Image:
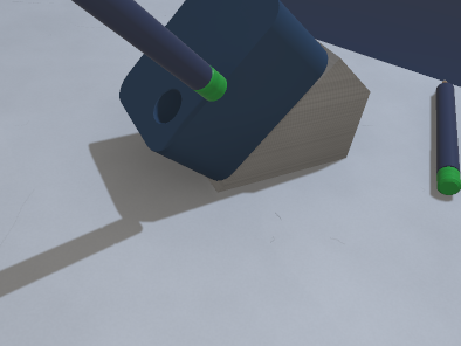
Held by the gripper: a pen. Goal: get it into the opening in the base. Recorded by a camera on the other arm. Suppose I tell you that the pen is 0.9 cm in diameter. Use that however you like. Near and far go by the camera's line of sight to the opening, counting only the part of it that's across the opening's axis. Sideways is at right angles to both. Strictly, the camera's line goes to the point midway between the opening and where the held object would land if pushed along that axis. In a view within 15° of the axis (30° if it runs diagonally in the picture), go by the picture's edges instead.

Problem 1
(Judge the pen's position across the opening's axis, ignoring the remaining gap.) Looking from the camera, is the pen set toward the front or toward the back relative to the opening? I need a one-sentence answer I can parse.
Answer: It is set toward the front.
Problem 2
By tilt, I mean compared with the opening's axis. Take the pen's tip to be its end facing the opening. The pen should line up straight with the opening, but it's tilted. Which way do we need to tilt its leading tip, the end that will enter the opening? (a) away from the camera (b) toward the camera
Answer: b
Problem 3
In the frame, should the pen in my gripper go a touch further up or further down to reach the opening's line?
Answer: down
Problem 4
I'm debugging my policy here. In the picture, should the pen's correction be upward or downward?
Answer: Downward
